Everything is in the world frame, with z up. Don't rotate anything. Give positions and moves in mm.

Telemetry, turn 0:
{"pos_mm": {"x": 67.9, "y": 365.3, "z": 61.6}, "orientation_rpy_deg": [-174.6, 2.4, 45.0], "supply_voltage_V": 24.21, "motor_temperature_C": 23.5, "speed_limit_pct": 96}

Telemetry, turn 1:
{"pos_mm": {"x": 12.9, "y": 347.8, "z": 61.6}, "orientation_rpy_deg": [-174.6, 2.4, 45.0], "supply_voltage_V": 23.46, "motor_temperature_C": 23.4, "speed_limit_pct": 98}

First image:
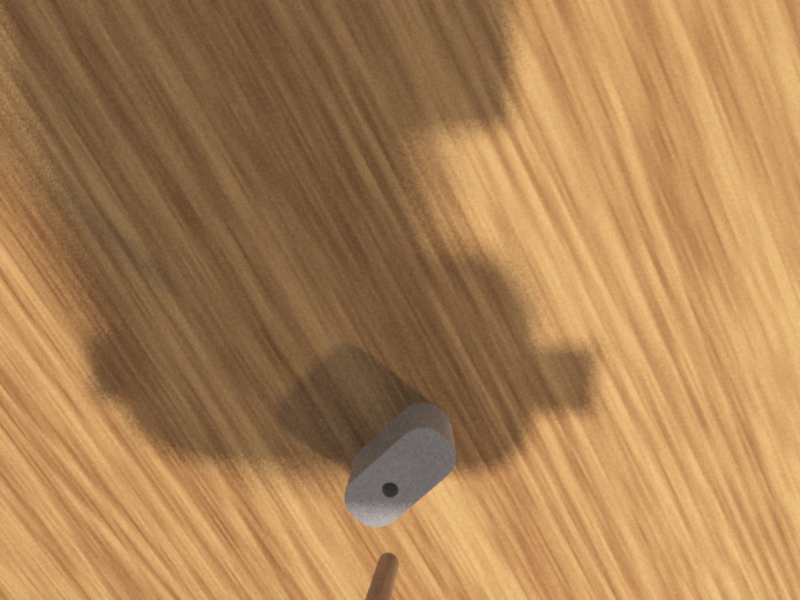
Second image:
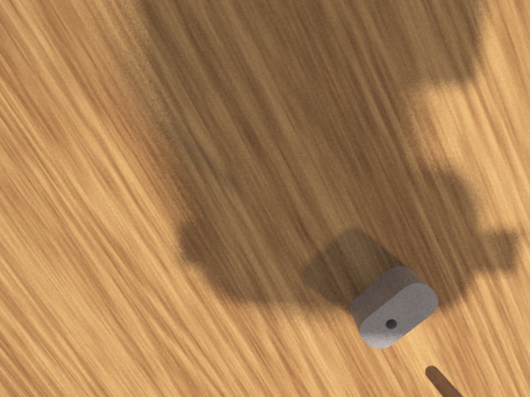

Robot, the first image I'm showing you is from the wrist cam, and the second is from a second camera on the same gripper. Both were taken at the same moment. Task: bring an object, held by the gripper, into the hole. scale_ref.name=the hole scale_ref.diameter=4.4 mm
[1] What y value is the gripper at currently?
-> 347.8 mm
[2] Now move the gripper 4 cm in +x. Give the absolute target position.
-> {"x": 52.9, "y": 347.8, "z": 61.6}
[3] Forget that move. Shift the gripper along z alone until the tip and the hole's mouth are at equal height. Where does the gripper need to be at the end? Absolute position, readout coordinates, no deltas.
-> {"x": 12.9, "y": 347.8, "z": 35.2}
